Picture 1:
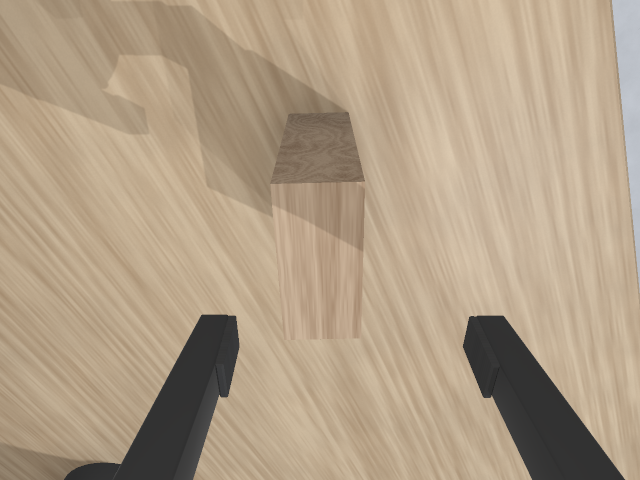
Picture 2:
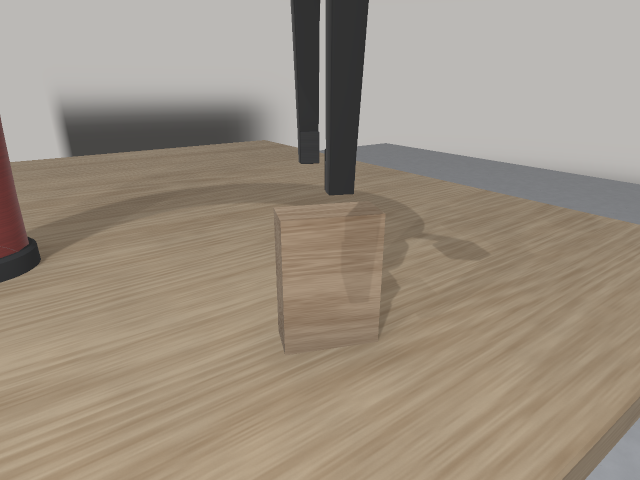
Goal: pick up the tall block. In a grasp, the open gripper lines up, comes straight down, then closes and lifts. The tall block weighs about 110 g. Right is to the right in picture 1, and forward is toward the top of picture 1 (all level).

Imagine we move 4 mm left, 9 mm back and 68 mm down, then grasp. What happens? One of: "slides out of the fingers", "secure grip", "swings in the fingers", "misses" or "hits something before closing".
secure grip

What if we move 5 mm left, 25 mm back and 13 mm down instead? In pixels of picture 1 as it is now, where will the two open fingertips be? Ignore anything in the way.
[235, 358] and [428, 359]
